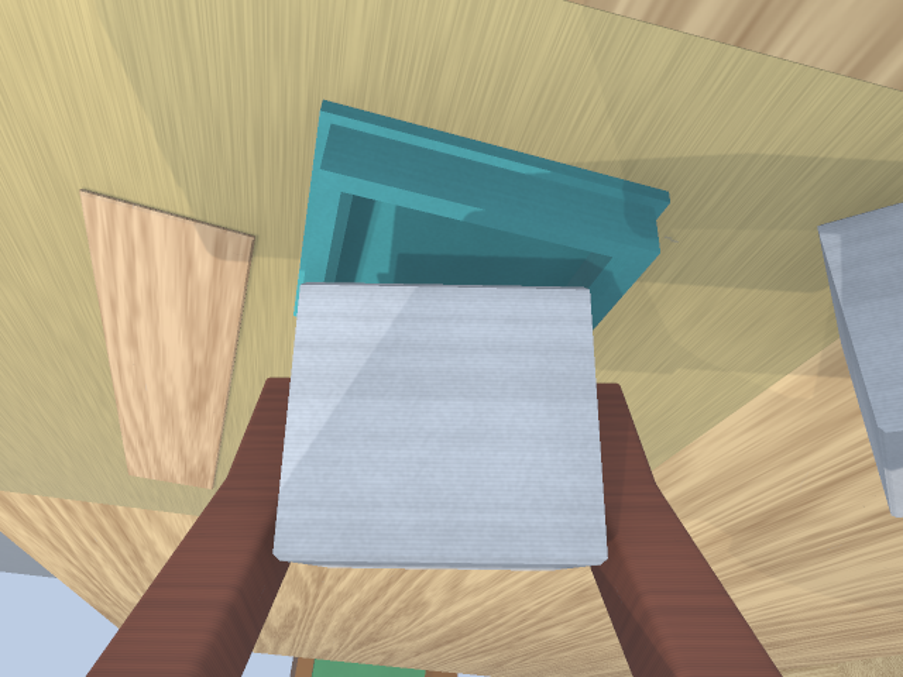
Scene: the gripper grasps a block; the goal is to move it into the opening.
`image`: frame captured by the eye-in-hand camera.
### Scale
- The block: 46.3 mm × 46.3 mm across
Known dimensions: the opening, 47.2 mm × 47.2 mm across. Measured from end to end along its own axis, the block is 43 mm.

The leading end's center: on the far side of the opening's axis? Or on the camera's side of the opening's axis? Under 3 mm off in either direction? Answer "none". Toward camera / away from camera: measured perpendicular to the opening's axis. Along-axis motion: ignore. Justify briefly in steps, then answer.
Leading end at (444,333), opening at (451,309)
Gap along the axis ≈ 6.8 mm
Pushed straight in, it lands at (447,304)
Its miss has a component of 3.9 px towards the camera
Scale that way ≈ 2.86 px/mm
Offset = 3.9 / 2.86 = 1.4 mm
=> none
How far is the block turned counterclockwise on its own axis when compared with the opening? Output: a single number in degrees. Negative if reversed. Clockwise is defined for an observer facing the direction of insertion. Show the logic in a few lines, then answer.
Across its leading end, its midline runs from (329,331) to (559,335)
Matched to the opening, that would run from (328,321) to (551,345)
So it's rolled about 14° counterclockwise
=> 14
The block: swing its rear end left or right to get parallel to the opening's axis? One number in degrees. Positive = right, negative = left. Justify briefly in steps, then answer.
Leading end at (444,333)
30 mm back along its center line: (441,491)
If it were straight, that would be at (431,482)
The difference has a component of 10.9 px right
At about 5.77 px/mm, that's 10.9 / 5.77 = 1.9 mm
Its rear end leans asin(1.9 / 30) = 4° that way, so its leading end points left
=> -4
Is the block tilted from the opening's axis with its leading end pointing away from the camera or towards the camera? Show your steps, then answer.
If it were straight, the block would be seen about 58° from end-on
It's seen about 69° from end-on
Its rear end leans 69 - 58 = 11° away from the camera, so its leading end points towards the camera
=> Towards
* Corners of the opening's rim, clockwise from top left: (351,202), (614,265), (520,382), (321,343)
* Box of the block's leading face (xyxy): [307, 282, 583, 370]
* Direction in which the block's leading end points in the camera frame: [0.01, -0.94, 0.35]
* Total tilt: 12°
